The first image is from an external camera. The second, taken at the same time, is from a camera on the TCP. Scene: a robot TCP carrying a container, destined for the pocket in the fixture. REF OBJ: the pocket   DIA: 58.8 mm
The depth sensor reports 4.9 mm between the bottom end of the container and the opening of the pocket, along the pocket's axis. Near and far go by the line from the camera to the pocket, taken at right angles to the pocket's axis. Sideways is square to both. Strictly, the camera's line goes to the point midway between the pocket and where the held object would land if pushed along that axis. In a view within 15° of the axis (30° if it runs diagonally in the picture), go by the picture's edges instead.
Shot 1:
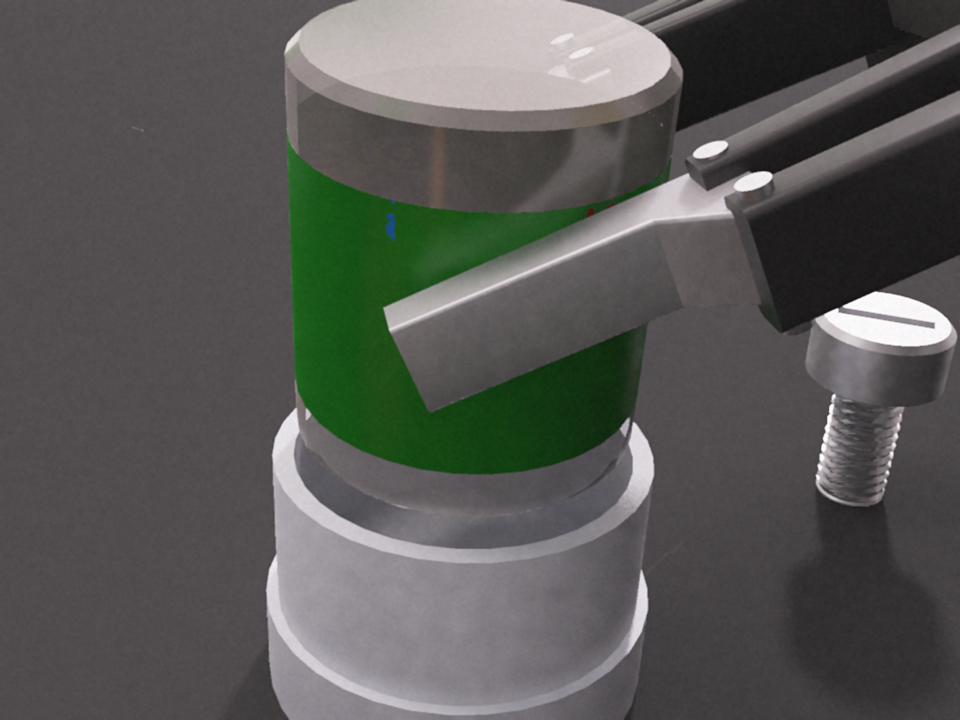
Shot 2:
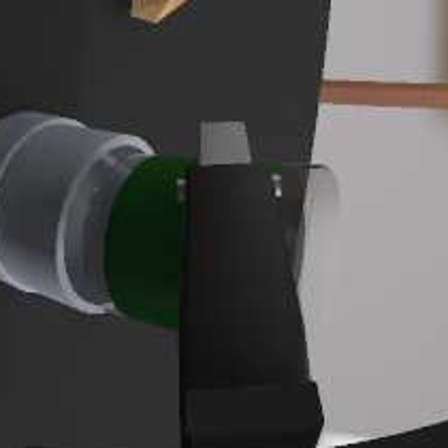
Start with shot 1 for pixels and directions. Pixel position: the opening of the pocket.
(464, 448)
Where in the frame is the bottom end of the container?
(464, 418)
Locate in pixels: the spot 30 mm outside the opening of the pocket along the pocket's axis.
(471, 290)
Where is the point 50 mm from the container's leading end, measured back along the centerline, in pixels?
(479, 148)
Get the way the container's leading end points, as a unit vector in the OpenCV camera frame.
[-0.05, 0.84, 0.53]
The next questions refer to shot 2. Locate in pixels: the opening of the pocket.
(118, 226)
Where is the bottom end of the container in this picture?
(130, 234)
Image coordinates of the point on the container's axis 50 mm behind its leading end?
(271, 255)
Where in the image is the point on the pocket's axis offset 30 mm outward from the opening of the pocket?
(196, 246)
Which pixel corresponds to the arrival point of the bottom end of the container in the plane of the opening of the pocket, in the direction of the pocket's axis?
(118, 231)
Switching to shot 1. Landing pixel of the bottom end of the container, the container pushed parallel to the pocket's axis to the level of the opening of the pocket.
(463, 442)
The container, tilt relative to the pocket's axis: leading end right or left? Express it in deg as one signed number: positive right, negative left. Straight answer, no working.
0
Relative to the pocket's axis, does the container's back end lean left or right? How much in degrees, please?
0°
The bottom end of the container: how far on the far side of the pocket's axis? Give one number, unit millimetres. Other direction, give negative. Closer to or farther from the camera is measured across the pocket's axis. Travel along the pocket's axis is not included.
2.0
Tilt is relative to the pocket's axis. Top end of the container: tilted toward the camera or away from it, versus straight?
Toward
